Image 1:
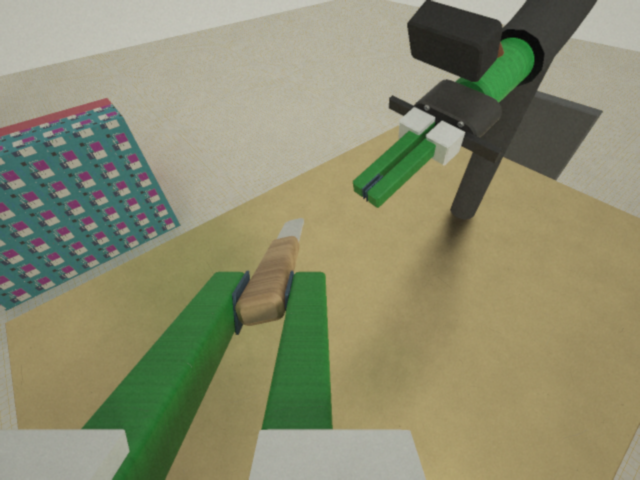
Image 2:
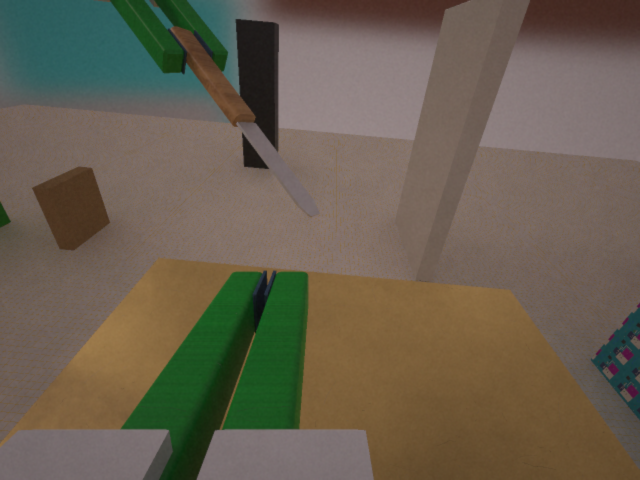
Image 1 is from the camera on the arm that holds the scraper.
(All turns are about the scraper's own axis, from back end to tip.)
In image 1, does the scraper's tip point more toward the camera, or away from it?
away

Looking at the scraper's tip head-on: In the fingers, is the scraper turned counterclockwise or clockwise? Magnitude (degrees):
13° clockwise
